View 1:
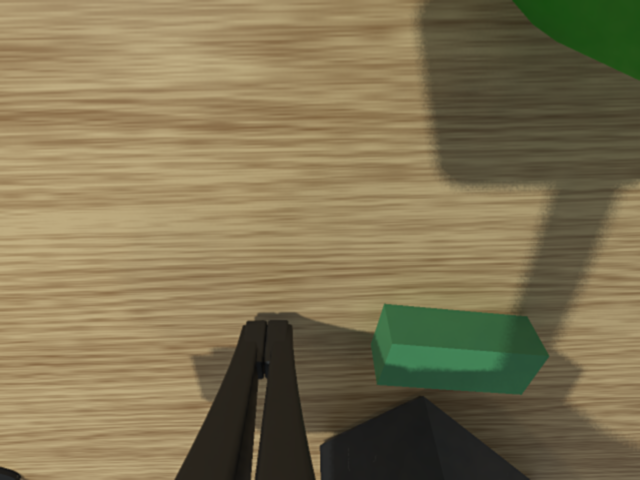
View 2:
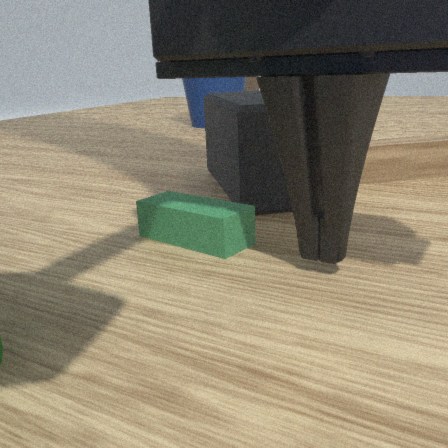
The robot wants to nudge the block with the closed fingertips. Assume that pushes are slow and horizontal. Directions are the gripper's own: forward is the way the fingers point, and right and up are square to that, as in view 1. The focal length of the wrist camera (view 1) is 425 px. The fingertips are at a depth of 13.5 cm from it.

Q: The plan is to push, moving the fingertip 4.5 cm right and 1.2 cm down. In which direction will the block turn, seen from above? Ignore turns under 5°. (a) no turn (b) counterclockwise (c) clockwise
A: b

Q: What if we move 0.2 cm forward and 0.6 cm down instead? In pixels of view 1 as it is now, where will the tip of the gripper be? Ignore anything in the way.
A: [269, 336]
